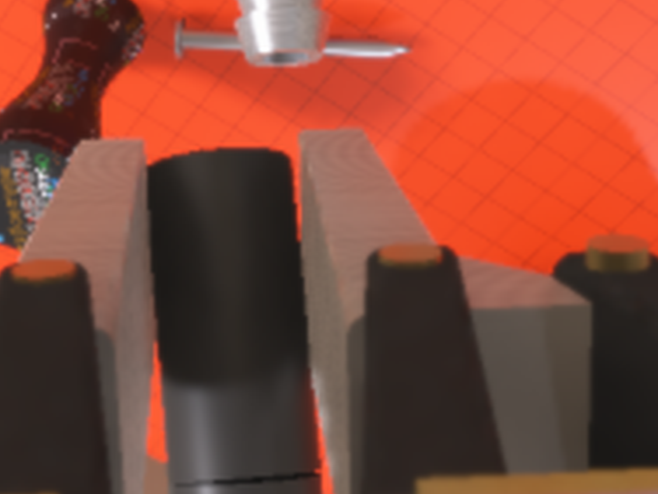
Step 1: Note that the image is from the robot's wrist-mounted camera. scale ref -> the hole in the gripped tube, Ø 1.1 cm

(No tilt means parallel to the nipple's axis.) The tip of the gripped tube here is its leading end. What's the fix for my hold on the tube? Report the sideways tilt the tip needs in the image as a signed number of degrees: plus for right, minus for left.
2°

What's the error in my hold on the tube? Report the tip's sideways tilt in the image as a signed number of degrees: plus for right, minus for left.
-2°

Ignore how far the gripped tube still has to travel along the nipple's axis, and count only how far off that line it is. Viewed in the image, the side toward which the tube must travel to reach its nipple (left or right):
Right

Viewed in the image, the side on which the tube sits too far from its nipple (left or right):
Left
